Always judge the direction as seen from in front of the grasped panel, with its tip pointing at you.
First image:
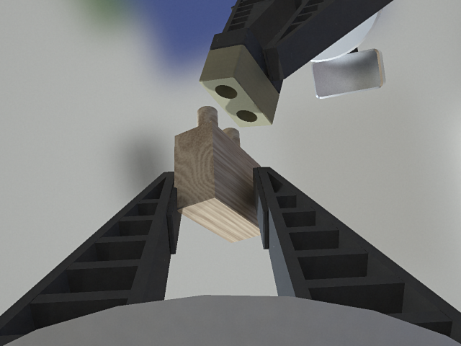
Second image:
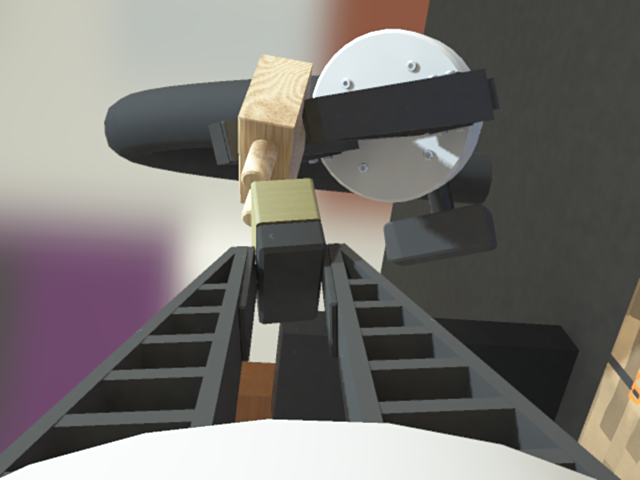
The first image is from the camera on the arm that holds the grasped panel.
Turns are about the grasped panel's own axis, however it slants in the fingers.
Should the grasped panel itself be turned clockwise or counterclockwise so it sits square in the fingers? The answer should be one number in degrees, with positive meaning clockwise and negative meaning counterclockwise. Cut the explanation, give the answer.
-30

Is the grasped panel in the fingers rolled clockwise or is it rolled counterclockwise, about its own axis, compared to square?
clockwise

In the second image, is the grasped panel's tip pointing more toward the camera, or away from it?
toward
